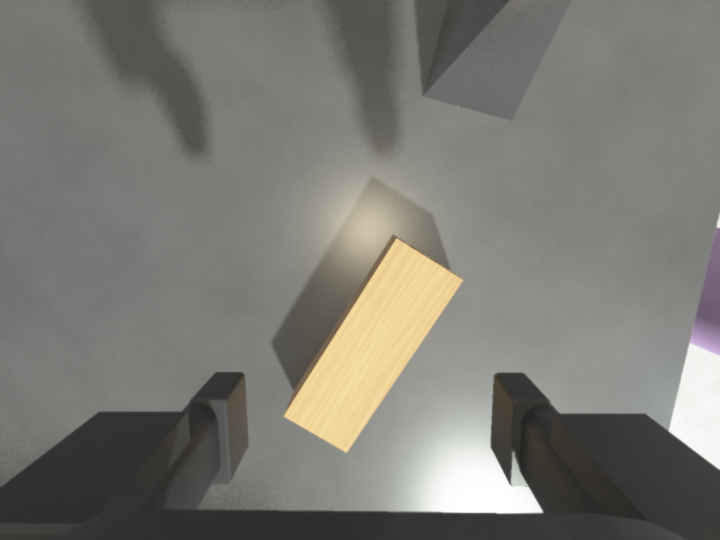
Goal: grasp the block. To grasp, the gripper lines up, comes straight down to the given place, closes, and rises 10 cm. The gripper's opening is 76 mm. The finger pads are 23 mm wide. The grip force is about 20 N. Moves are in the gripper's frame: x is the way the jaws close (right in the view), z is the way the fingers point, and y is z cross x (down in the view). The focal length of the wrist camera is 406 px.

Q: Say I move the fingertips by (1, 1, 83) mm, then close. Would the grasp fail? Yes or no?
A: No

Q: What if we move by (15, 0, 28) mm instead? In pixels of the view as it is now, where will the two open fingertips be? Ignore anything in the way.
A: (309, 373) and (510, 374)

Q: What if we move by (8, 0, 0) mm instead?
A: (273, 410) and (518, 411)
